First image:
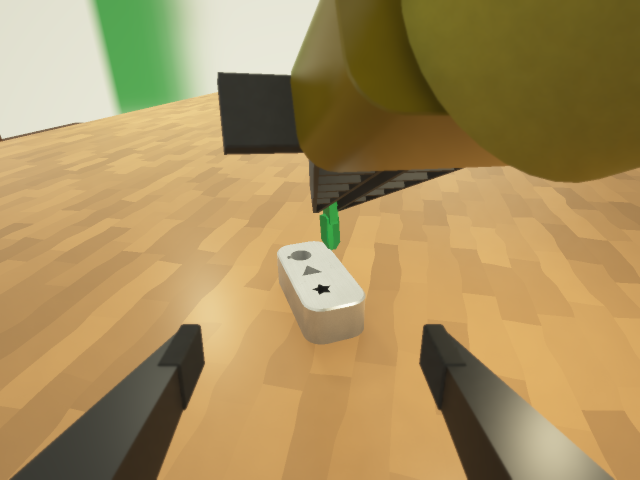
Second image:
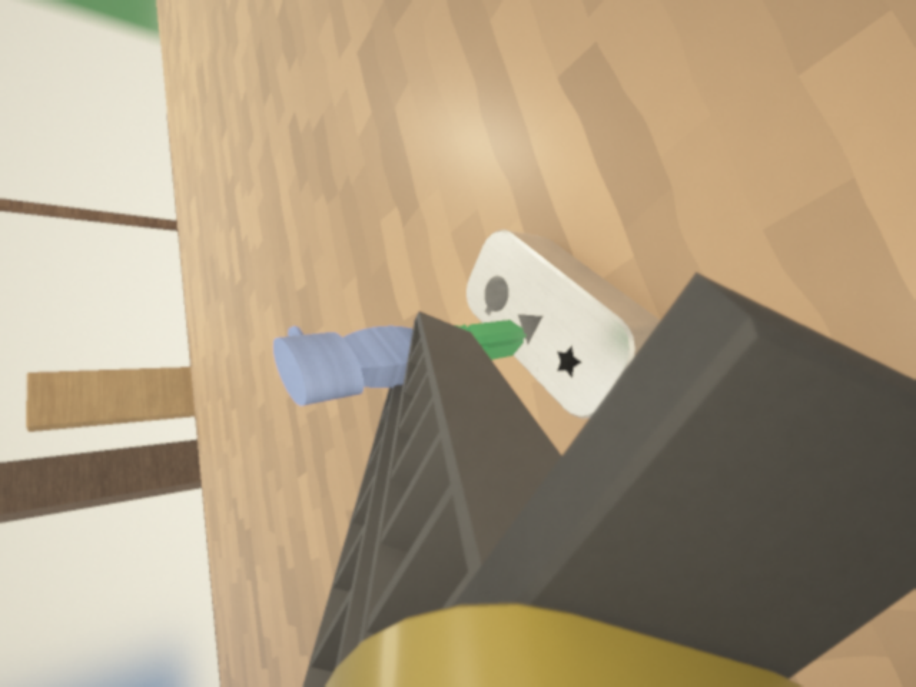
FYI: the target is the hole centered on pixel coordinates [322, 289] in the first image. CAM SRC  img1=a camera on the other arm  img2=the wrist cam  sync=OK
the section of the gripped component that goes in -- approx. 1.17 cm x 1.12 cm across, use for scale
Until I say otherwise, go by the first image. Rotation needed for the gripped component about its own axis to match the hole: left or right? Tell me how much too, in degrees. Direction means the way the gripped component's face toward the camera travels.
1° right
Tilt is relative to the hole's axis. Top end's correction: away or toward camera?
away
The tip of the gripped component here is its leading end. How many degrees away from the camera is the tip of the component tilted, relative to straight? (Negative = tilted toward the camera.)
5°
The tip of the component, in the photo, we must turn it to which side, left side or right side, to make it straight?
left
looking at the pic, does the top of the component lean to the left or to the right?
left
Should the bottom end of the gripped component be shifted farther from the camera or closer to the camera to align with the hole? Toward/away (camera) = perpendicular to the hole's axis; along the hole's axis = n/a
Closer
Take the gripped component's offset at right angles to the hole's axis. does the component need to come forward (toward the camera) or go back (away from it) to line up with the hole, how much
forward, 7.1 mm
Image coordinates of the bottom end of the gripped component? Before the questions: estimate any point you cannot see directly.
x=332, y=248
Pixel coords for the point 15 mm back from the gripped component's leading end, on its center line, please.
x=330, y=227
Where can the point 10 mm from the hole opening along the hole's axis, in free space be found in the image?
x=321, y=275
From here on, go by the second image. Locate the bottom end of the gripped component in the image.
x=521, y=335
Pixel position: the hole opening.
x=567, y=361
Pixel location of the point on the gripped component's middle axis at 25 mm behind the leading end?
x=462, y=344
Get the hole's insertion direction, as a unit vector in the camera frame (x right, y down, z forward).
[0.78, -0.01, 0.62]
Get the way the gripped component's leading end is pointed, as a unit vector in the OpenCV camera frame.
[0.78, -0.11, 0.62]
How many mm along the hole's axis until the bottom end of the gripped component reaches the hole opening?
24.7 mm
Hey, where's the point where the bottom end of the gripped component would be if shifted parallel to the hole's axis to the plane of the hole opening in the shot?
x=570, y=335
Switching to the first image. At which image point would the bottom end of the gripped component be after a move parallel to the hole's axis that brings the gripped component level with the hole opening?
x=332, y=282
